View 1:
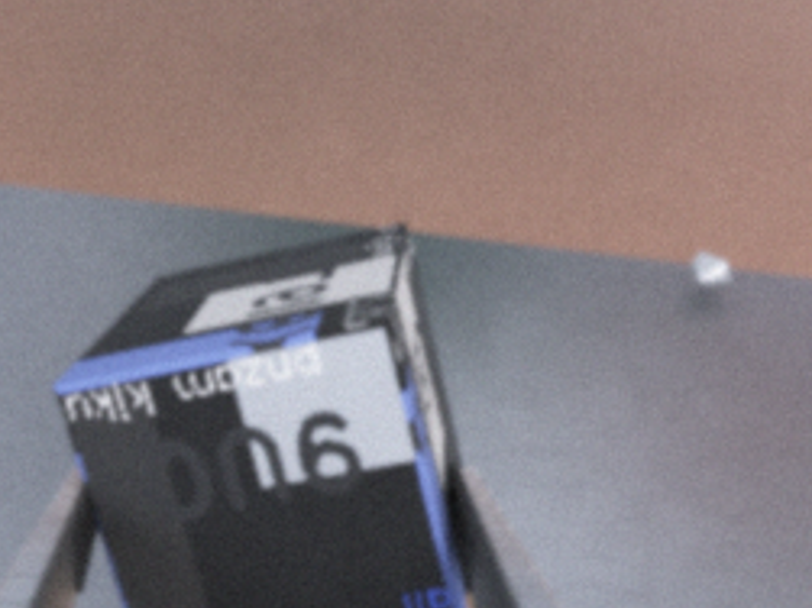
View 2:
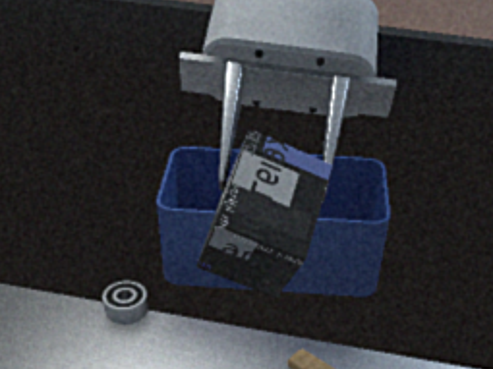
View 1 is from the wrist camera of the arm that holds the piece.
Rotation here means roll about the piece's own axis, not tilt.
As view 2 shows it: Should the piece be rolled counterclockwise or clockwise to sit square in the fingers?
Counterclockwise
